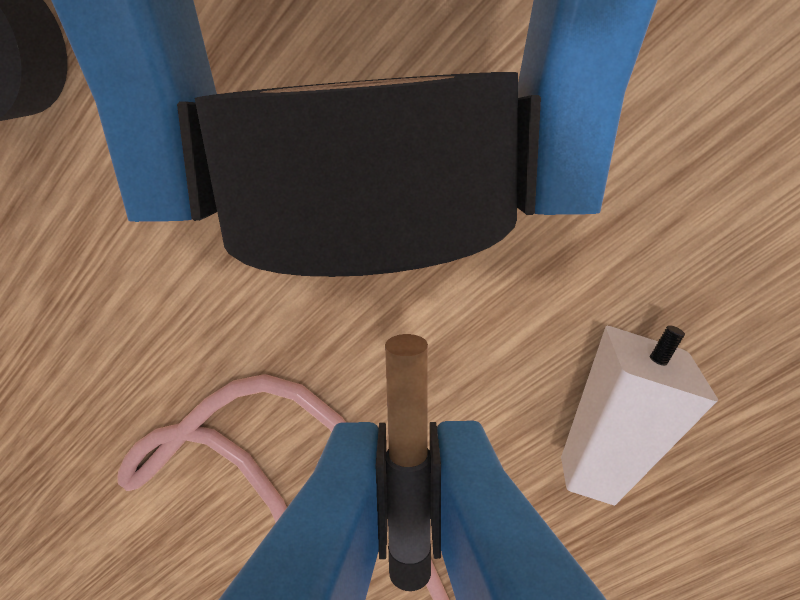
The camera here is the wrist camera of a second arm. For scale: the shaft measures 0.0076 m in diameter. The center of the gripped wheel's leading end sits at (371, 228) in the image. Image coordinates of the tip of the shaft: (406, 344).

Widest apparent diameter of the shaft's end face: 42 px
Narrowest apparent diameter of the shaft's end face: 22 px
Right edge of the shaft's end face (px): (427, 344)
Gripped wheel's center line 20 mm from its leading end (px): (358, 93)
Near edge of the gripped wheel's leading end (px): (367, 277)
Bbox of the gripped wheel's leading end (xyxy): [226, 196, 516, 278]
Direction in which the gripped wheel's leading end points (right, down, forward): [0.07, 0.92, 0.38]
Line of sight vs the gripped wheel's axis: 75°
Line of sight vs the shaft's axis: 59°
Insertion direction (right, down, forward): [0.02, 0.89, 0.45]
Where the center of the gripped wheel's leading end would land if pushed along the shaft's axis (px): (376, 352)
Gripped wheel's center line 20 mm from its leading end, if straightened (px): (365, 93)
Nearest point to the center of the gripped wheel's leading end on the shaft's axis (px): (404, 222)
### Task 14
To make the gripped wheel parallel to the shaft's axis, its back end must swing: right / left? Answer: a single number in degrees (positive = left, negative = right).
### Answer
-3
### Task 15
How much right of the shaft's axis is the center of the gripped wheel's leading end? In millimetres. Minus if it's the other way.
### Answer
-5.2
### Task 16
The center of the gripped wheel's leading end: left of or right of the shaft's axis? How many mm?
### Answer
Left, 5.2 mm
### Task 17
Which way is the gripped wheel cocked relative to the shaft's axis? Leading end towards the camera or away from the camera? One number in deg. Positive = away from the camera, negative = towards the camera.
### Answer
-4
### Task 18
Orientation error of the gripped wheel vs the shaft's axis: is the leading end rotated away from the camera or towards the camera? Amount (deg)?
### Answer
Towards, 4°
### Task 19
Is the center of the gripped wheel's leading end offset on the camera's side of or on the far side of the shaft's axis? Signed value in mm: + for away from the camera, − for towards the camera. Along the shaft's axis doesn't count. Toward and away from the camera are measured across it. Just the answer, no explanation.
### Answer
-2.3
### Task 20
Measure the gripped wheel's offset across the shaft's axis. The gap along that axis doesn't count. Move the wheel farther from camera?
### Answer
Yes
